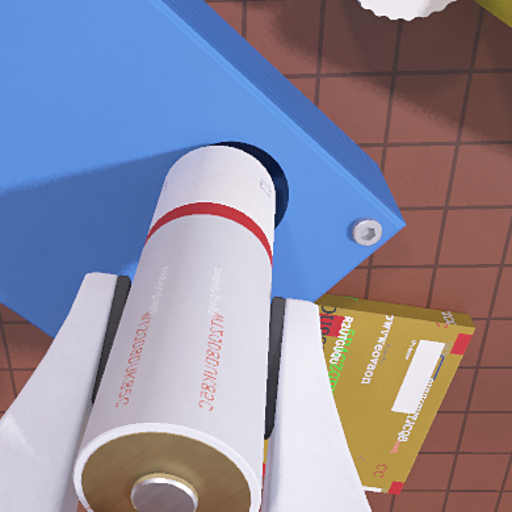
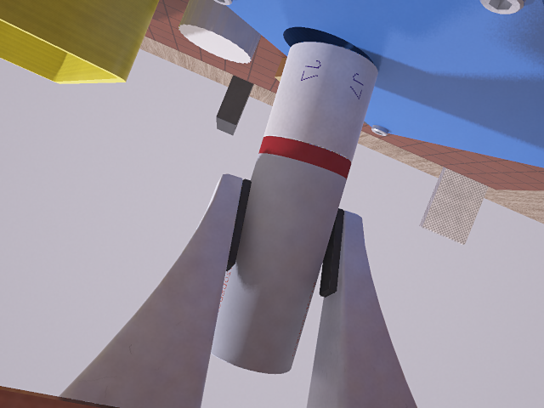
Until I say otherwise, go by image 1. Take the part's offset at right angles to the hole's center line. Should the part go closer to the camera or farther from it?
Farther

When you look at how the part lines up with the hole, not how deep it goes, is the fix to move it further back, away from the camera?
Yes

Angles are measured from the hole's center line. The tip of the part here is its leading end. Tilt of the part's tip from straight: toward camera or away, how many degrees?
Toward, 2°

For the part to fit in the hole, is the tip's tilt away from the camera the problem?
No

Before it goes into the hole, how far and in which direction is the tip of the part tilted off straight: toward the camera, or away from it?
2° toward the camera

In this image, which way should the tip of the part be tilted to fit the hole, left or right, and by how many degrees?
Left, 5 degrees

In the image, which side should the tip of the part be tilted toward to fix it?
Left

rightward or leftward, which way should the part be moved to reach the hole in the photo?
rightward
